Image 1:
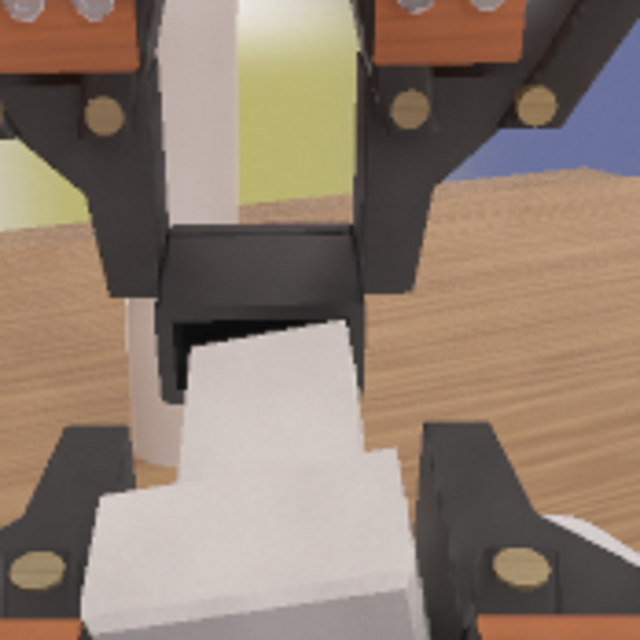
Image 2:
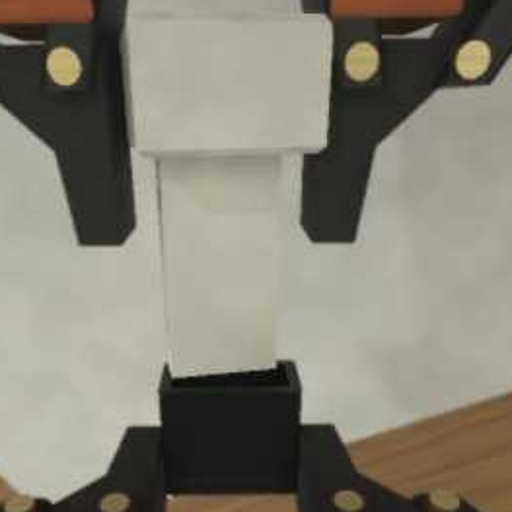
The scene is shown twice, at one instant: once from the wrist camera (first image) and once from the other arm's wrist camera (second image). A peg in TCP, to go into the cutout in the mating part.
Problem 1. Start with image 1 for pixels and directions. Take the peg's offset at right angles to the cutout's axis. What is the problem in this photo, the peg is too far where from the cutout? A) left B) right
B
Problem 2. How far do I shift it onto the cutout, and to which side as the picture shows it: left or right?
2 mm to the left
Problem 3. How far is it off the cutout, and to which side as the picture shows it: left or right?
2 mm to the right
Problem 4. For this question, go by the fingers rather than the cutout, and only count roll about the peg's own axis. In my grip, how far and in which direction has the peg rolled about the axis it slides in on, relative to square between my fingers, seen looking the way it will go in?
11° counterclockwise
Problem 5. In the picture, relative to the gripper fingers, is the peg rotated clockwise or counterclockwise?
It's rotated counterclockwise.
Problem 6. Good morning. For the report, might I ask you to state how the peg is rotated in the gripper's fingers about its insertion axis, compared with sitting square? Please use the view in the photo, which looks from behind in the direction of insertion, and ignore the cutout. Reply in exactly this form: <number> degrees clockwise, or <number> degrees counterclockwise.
11 degrees counterclockwise
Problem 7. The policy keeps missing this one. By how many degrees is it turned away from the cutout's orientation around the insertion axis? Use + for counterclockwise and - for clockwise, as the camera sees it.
11°
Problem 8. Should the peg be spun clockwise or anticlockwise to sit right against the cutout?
clockwise
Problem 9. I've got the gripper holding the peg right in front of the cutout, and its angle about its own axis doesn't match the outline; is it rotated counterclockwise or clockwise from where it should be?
It's rotated 11° counterclockwise from where it should be.
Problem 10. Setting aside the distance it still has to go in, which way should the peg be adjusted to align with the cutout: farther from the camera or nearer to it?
Farther
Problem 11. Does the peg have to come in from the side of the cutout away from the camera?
No
